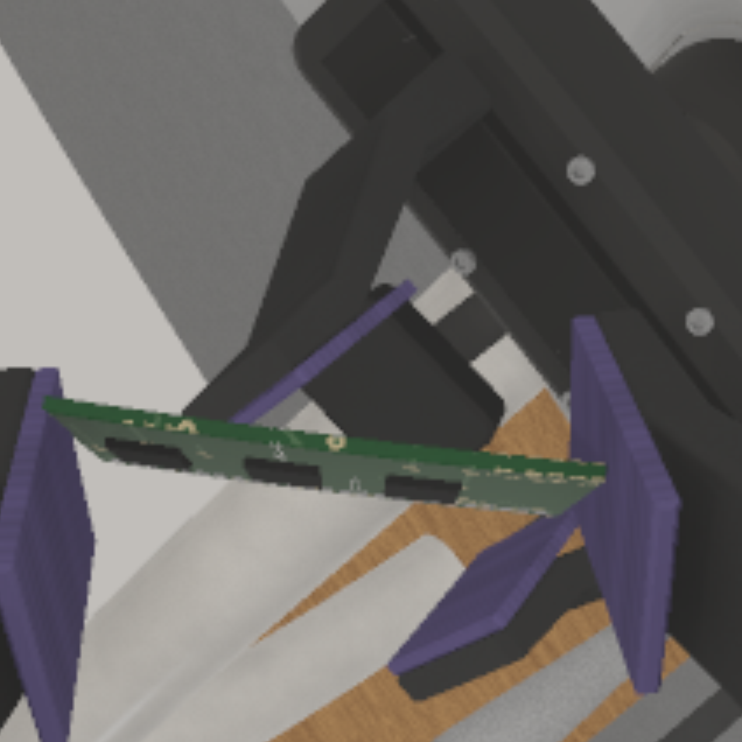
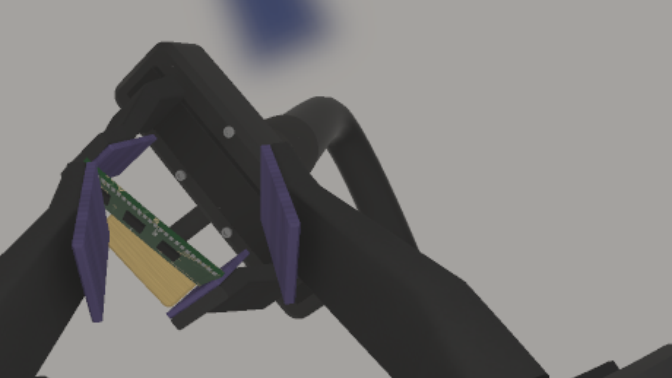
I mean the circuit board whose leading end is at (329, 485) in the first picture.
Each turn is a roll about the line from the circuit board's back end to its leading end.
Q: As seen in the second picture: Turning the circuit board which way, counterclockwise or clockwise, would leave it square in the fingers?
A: clockwise
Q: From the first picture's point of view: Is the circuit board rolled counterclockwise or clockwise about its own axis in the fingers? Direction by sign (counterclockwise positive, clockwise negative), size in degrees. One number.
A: -13
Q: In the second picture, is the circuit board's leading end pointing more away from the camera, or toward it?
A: toward
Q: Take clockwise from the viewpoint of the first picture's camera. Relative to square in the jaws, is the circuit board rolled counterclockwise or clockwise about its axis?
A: clockwise
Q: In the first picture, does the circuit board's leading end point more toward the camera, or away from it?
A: away
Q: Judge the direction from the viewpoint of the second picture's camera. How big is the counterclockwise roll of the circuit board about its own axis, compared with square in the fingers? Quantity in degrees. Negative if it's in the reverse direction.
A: 13
